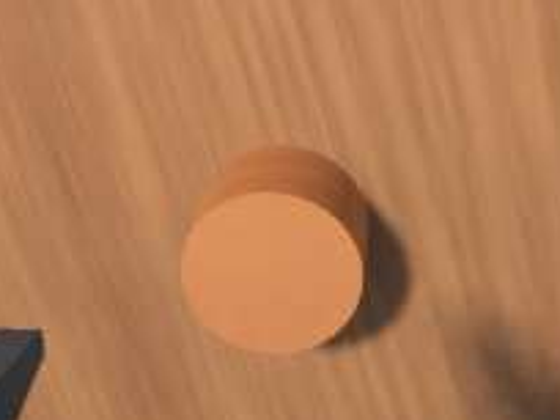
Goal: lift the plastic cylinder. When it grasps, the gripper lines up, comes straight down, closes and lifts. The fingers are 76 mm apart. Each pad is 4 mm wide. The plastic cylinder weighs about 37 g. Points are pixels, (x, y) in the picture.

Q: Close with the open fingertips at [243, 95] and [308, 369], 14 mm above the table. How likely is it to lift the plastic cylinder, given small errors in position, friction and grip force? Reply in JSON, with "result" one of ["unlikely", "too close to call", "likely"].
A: {"result": "likely"}
